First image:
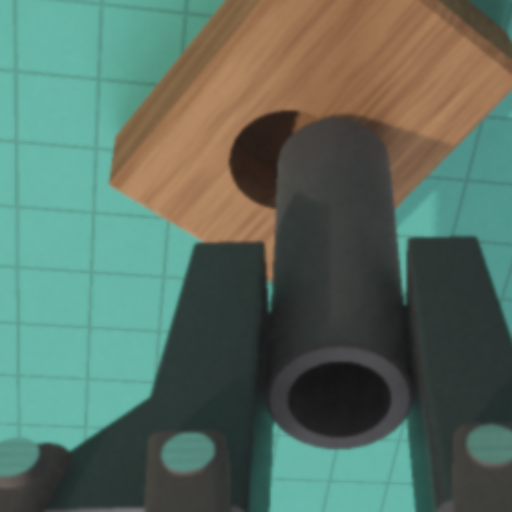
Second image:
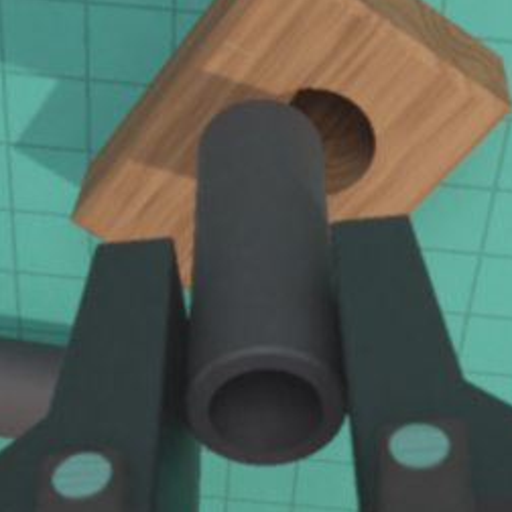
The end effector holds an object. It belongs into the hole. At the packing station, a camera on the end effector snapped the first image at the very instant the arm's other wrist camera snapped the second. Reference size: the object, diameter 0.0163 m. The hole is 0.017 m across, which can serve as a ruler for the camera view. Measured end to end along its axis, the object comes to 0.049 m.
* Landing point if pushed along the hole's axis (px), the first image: (332, 160)
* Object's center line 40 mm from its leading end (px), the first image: (338, 349)
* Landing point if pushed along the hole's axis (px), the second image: (261, 145)
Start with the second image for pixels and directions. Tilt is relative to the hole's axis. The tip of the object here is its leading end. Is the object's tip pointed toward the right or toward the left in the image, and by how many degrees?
Toward the left, 5°
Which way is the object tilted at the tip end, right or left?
Left
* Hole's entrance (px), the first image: (287, 161)
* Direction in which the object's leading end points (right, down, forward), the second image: [-0.02, -0.58, 0.81]
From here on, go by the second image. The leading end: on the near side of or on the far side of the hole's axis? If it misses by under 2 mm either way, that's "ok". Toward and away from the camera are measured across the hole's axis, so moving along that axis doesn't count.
ok
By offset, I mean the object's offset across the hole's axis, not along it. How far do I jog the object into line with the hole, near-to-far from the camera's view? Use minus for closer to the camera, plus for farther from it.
-0.9 mm
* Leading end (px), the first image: (334, 167)
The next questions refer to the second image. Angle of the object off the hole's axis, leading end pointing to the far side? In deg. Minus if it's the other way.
1
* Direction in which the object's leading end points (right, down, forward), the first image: [-0.02, -0.58, 0.81]
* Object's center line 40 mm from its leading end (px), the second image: (264, 355)
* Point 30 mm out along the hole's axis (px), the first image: (301, 286)
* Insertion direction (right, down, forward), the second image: [0.06, -0.59, 0.81]
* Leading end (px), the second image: (260, 153)
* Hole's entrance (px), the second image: (311, 144)
